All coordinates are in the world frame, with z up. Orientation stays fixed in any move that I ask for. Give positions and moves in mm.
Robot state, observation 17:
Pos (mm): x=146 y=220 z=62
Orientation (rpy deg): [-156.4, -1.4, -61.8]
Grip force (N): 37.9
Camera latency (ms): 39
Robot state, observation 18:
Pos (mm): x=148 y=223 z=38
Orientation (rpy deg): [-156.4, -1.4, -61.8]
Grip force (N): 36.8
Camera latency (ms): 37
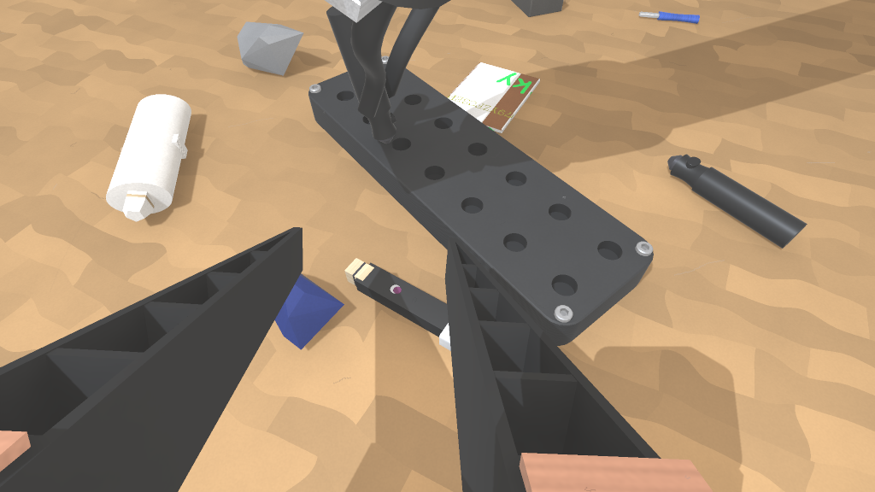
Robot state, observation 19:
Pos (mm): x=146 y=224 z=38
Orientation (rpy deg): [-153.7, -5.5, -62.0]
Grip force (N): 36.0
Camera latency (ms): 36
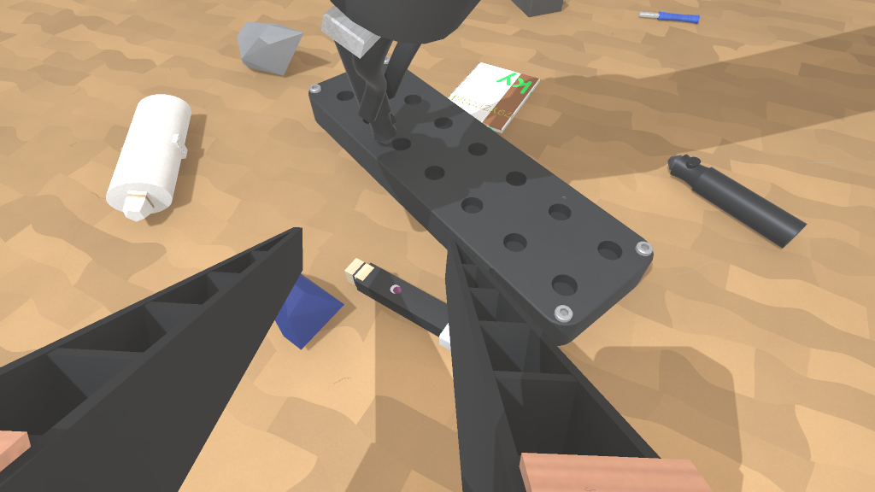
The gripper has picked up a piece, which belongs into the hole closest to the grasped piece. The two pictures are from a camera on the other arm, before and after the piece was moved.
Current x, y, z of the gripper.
x=146 y=224 z=38

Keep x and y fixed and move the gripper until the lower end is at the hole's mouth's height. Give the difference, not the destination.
x=0 y=0 z=0
